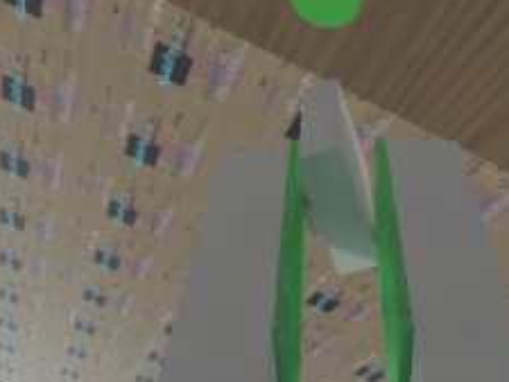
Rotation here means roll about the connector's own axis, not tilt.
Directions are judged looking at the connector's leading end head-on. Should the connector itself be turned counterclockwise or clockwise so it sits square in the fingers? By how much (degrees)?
16° counterclockwise

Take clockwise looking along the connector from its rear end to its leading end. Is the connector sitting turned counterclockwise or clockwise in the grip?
Counterclockwise

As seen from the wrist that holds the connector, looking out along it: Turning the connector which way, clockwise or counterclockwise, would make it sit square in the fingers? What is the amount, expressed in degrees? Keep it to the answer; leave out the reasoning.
16° clockwise

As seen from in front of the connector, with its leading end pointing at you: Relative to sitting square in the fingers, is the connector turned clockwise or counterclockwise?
Clockwise
